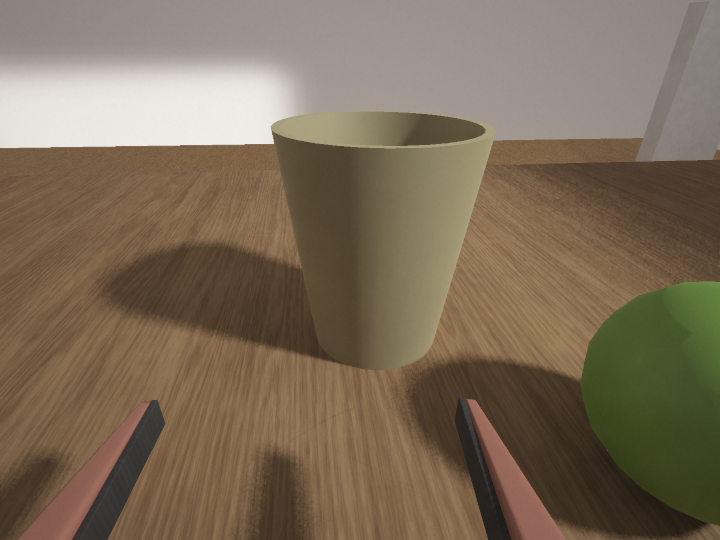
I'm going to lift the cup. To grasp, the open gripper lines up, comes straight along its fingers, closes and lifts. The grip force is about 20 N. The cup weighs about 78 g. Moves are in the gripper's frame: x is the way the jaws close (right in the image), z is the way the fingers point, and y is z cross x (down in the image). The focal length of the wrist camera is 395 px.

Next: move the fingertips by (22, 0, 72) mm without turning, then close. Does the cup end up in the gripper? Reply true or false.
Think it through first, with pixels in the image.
Open fingertips: (291, 268) and (468, 268)
Their height above the table: 47 mm
Way in: clear.
The fingers overlap it by 14 mm from their tips.
They meet a corner or a slope.
That's too steep for friction to hold.
Answer: false
